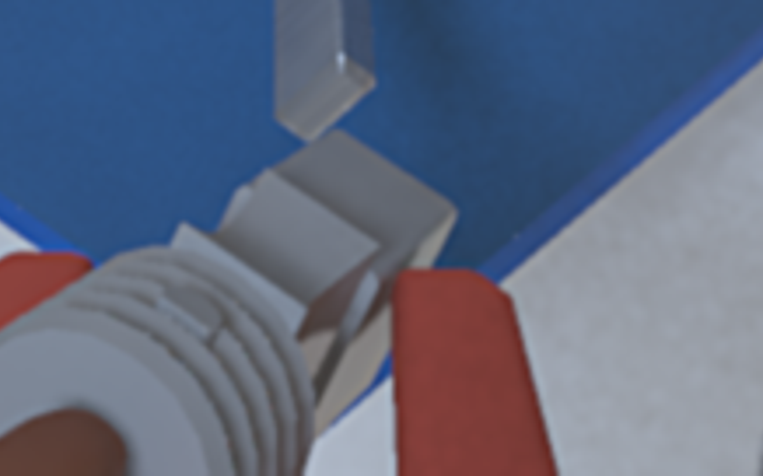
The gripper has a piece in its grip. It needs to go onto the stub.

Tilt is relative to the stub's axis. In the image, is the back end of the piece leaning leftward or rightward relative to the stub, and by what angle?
Leftward, 20°

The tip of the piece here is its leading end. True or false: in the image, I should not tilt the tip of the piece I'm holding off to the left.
False

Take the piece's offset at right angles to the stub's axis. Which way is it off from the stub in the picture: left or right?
Right

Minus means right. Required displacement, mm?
1.2 mm

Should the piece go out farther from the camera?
Yes

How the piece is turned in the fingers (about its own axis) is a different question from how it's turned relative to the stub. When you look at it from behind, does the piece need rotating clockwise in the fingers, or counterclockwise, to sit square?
counterclockwise

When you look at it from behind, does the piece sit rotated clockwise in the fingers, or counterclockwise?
clockwise

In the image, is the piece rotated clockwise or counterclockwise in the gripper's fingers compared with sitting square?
clockwise

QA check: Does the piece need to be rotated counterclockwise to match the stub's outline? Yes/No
No

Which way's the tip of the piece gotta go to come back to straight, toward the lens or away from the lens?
Toward

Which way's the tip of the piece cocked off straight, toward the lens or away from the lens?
Away
